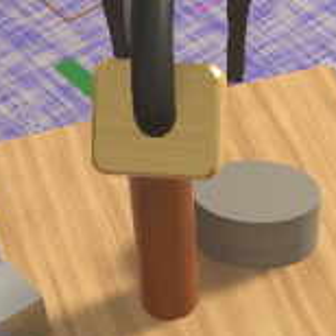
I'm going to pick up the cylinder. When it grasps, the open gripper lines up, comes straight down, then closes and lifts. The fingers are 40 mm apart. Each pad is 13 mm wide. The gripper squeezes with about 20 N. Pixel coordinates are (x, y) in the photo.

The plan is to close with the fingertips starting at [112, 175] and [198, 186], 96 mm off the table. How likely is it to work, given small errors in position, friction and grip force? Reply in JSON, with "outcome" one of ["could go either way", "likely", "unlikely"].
{"outcome": "could go either way"}
